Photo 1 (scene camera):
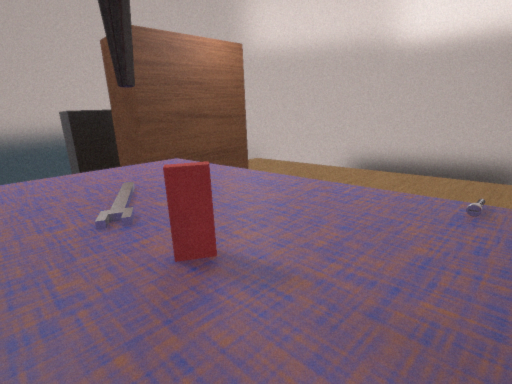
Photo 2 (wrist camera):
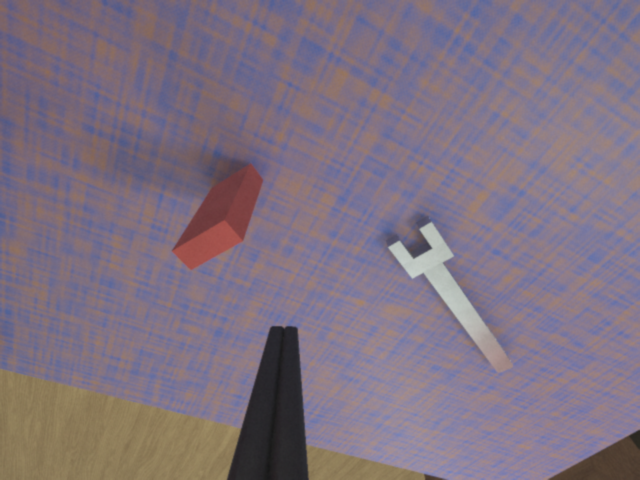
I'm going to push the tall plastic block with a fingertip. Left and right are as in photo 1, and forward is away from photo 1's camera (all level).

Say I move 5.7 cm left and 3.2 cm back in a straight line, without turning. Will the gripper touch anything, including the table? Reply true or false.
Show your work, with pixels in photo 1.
Path of the gripper's tip: (126, 87) to (35, 86)
Height above the table: 15.7 cm to 15.7 cm
Nothing is in the way.
Answer: false
